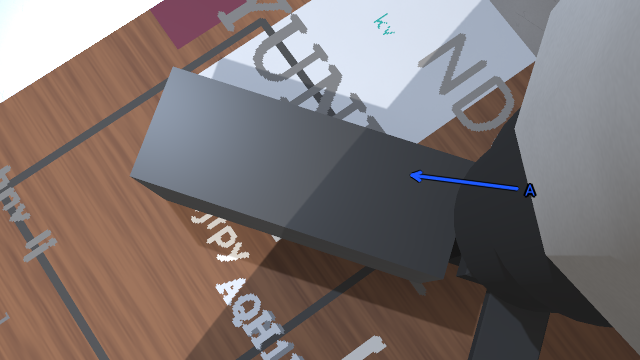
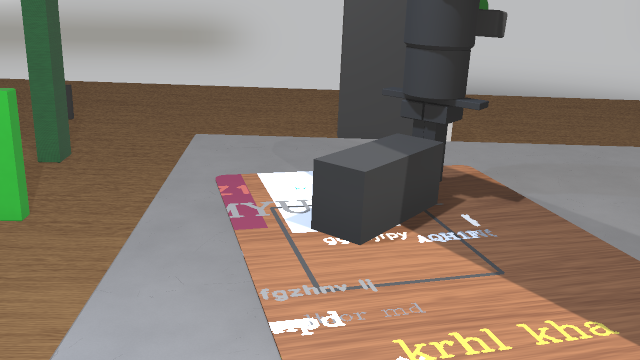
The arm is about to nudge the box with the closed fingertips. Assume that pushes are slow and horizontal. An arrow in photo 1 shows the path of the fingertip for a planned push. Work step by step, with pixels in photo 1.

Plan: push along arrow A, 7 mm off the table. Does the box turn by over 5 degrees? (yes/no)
Center of mass: (305, 183)
Path: (516, 188) to (412, 175)
Looking along the push, its line passes 14 mm right of the center of mass.
The fingertip meets that side 35° from head-on, so it slides along it, and the force ends up near the center of mass.
Answer: no
